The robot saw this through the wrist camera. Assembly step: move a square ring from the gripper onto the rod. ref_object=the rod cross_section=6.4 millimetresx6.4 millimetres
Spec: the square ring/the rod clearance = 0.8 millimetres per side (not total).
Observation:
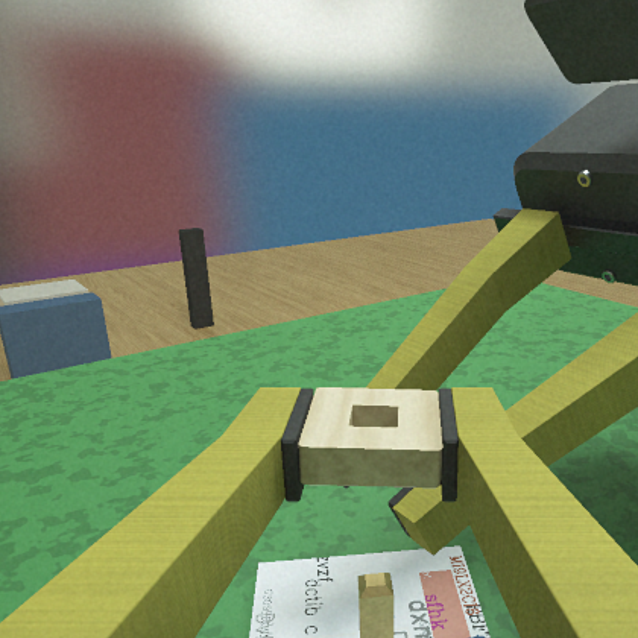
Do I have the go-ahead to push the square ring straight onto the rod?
No. Roll the square ring 8° counterclockwise, as seen from its top. Then guide it straight on.
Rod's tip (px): [375, 579]
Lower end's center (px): [373, 452]
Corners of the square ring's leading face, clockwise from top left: [317, 420], [436, 424], [440, 489], [299, 485]
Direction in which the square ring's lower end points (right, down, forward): [-0.03, 0.92, 0.38]
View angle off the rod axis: 51°
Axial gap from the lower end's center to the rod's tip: 27.7 mm
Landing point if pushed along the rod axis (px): [376, 580]
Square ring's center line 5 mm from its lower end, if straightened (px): [373, 426]
